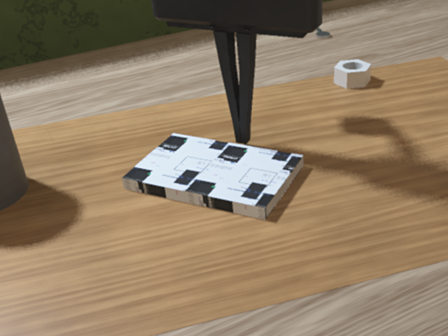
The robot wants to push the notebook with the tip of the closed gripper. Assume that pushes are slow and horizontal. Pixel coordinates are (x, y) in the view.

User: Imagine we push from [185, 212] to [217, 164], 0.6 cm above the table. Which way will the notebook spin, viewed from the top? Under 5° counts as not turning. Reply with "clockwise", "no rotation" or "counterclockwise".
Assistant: no rotation
